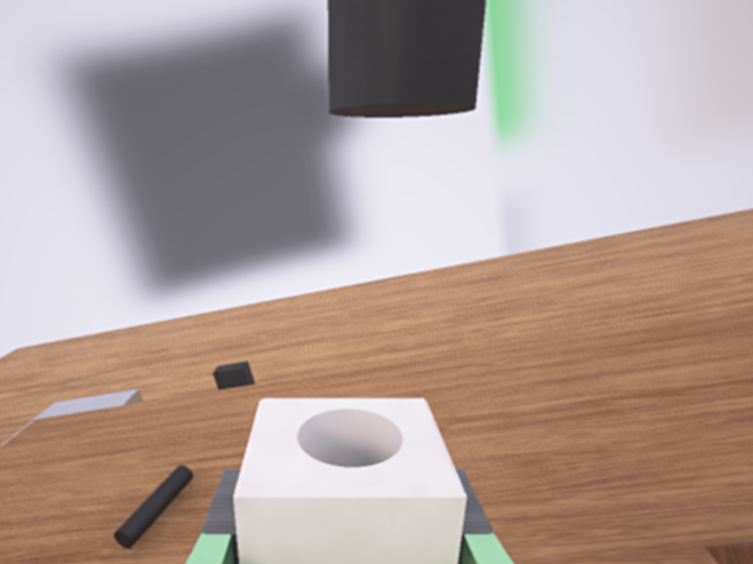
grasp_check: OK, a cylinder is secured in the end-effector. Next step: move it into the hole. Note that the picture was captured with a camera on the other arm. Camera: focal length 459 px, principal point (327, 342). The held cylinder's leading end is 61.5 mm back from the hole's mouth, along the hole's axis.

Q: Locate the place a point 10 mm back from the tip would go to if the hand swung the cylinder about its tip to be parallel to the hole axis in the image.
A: (404, 31)

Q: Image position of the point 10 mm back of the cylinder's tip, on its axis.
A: (404, 31)

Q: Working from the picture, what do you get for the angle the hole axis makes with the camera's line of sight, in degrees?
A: 57

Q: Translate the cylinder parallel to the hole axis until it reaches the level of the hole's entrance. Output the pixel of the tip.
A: (382, 459)

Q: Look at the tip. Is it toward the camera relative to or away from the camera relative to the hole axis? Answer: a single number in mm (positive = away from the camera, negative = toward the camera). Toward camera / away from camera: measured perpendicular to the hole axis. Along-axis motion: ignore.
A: -8.1

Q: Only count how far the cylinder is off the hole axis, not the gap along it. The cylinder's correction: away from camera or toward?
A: Away from the camera.

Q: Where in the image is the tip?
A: (400, 111)

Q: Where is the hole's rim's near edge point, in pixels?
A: (346, 467)

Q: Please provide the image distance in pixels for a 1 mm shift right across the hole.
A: 4.7

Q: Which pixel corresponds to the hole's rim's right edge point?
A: (403, 437)

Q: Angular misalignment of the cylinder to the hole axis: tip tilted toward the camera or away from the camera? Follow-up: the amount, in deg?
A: 0°

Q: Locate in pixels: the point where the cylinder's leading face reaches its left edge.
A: (329, 113)
